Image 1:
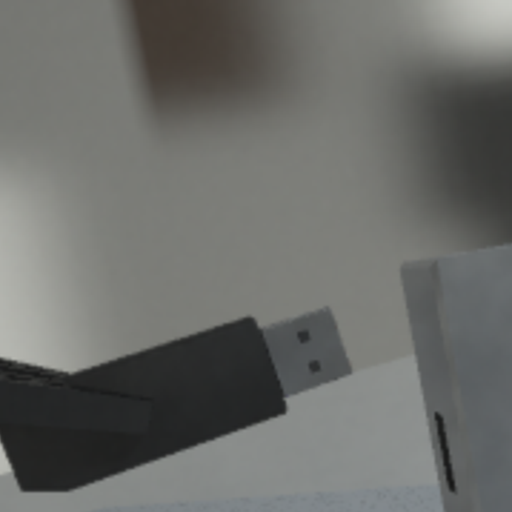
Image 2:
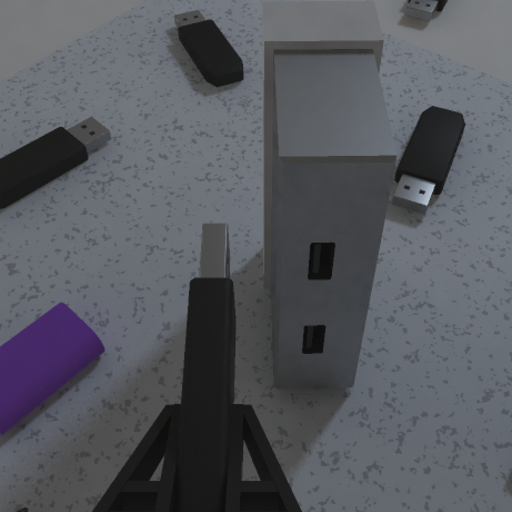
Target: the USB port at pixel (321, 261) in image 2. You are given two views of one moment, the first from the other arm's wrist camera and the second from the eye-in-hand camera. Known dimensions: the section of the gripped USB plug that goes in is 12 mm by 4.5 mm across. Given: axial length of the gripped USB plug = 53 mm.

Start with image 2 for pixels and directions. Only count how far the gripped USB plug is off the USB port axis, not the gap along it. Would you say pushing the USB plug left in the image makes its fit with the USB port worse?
Yes
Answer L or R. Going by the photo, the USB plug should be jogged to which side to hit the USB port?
R
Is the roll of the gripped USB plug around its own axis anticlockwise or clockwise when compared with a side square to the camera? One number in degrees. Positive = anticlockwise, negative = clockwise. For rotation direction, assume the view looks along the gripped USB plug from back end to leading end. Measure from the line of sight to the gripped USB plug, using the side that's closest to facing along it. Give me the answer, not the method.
+4
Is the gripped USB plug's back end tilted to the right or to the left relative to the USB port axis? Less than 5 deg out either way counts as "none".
none
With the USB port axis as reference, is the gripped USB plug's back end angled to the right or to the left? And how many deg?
left, 1 deg
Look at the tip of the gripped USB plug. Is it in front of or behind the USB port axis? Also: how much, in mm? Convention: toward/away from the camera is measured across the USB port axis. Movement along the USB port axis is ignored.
in front, 19 mm
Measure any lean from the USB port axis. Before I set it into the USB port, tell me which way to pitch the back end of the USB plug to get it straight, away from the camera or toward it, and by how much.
Toward the camera by 8°
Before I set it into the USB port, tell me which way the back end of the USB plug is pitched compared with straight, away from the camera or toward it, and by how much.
Away from the camera by 8°
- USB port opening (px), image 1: (445,452)
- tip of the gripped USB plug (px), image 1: (340,339)
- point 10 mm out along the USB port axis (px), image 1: (382,468)
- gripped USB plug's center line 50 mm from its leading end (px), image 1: (27,446)
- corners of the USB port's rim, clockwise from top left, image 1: (433,410), (442,415), (457,496), (448,489)
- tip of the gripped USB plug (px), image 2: (216,240)
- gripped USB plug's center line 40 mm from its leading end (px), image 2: (206,470)
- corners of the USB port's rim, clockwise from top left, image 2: (310,242), (335,242), (331,279), (307,280)
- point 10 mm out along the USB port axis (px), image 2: (324,300)
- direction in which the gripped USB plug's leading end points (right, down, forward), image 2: [0.00, -0.80, 0.60]
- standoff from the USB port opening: 9 mm
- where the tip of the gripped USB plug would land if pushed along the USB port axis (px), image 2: (218,202)
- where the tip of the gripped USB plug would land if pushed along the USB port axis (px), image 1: (394,329)
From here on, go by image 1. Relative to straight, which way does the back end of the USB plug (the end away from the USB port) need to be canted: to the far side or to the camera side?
Camera side
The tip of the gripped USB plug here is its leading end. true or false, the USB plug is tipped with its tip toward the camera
true
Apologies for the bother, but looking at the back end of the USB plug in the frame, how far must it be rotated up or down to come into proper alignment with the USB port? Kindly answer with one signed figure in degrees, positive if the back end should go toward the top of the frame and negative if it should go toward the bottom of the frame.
+8°
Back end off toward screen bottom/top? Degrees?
Toward screen bottom, 8°
